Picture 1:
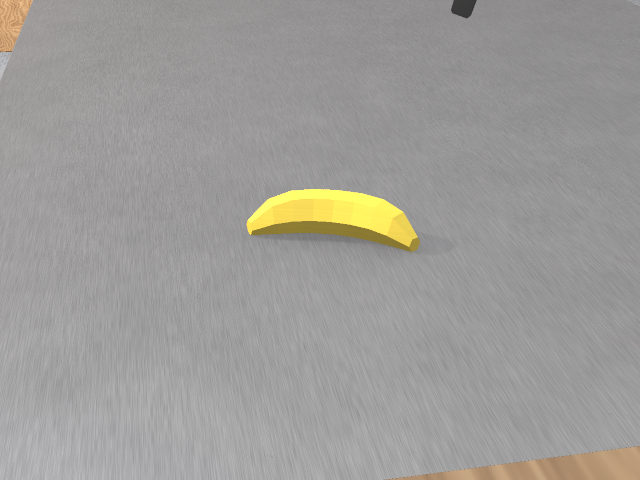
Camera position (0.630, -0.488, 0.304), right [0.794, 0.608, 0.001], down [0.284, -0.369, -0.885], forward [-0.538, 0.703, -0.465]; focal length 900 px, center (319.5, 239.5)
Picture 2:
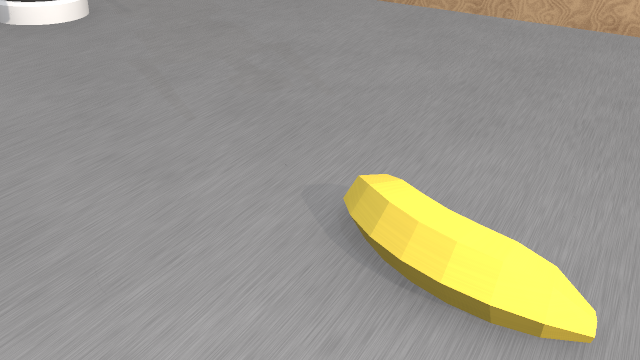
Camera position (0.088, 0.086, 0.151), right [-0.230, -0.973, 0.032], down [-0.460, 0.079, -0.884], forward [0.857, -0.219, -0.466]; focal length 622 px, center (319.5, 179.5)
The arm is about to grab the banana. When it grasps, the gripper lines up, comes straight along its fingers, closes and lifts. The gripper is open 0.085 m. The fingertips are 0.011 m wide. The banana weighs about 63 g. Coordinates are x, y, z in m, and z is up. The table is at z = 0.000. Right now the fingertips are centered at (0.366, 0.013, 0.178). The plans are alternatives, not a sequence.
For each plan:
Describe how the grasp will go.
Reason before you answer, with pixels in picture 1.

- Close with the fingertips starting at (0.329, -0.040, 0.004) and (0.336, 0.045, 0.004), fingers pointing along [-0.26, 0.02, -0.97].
Open fingertips: (368, 261) and (441, 221)
Their height above the table: 0.004 m
Way in: clear.
The fingers overlap it by 0.013 m from their tips.
Width at the pads: 0.021 m
Once gripped, the pads press on it about 25° from head-on.
Weight: about 63 g
Center of mass: (335, 216)
The pads can hold that.
Answer: It's held firmly, and lifts cleanly.

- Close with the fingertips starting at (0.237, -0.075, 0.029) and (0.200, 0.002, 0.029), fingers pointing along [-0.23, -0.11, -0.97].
Open fingertips: (232, 211) and (263, 164)
Their height above the table: 0.029 m
Way in: clear.
Between the pads: nothing. They close 0.014 m to the side of it.
Answer: The fingers miss it, and close on air.

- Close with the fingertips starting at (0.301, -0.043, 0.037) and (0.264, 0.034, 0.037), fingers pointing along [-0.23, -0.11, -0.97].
Open fingertips: (333, 208) and (355, 161)
Their height above the table: 0.037 m
Way in: clear.
Between the pads: nothing. They close 0.008 m short of it.
Answer: The fingers miss it, and close on air.

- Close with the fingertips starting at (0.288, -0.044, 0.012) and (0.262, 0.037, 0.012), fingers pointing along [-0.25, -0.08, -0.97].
Open fingertips: (317, 237) and (354, 190)
Their height above the table: 0.012 m
Way in: clear.
The fingers overlap it by 0.019 m from their tips.
Width at the pads: 0.033 m
Once gripped, the pads press on it about 5° from head-on.
Weight: about 63 g
Center of mass: (335, 216)
The pads can hold that.
Answer: It's held firmly, and lifts cleanly.

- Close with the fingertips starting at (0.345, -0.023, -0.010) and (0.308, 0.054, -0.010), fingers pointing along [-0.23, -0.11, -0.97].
Open fingertips: (401, 277) and (415, 223)
Their height above the table: -0.010 m
Way in: a finger hits the table at (425, 211).
Answer: A finger hits the table on the way in.
